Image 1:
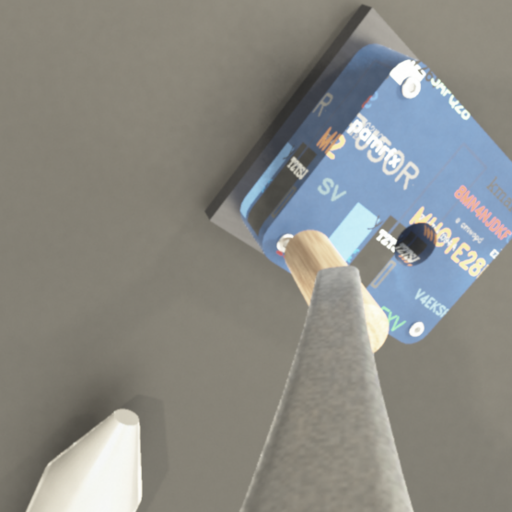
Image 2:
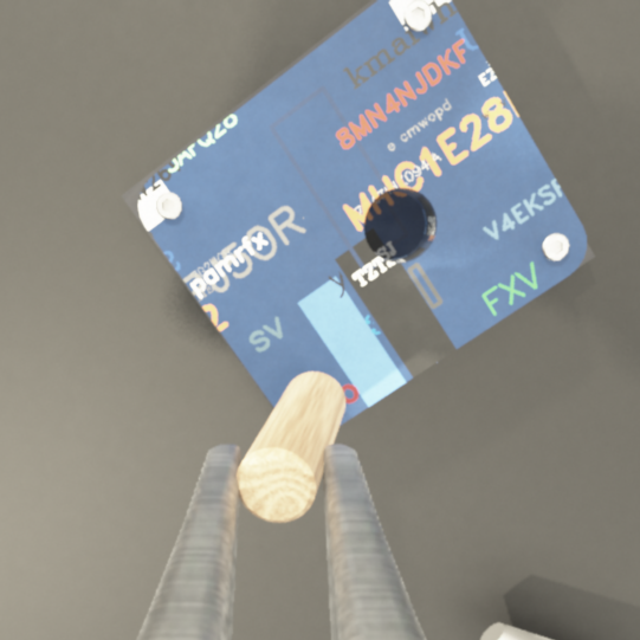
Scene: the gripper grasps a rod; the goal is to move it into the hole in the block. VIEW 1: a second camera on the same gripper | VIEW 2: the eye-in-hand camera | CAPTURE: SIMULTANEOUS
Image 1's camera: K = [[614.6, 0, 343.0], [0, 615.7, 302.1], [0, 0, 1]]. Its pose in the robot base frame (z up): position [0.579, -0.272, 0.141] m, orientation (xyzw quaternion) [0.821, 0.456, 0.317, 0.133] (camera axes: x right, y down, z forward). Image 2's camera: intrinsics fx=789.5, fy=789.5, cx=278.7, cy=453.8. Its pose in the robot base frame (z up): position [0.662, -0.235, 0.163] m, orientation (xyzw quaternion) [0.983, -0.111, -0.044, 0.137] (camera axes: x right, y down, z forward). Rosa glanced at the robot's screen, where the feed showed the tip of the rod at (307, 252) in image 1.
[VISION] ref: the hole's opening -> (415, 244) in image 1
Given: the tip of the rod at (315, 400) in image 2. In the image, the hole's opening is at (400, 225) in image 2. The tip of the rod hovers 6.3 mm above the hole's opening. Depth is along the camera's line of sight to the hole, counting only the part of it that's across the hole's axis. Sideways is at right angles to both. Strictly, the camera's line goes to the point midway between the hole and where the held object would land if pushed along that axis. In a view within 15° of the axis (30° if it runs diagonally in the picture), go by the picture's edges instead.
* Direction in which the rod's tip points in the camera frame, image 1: [-0.28, -0.44, 0.85]
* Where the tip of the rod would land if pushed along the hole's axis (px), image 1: (297, 239)
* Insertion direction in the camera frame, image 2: [0.06, -0.28, 0.96]
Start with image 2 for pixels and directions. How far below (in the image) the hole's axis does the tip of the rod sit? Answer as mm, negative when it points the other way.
29
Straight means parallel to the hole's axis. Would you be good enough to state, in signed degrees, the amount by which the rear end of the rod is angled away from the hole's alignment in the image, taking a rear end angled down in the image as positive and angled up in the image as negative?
+5°
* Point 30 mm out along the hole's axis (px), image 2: (420, 226)
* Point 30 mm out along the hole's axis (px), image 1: (484, 306)
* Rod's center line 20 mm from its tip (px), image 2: (296, 441)
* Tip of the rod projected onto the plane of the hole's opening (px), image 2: (315, 393)
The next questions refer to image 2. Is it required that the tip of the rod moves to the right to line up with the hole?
Yes
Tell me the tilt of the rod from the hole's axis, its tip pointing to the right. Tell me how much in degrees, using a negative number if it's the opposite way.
7
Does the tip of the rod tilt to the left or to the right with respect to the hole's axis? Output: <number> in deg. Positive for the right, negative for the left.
7
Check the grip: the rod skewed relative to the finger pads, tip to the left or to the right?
Right
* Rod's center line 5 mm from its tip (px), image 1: (313, 260)
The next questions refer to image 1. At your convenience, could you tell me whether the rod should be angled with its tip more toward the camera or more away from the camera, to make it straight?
Toward
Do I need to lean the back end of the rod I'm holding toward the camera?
No.
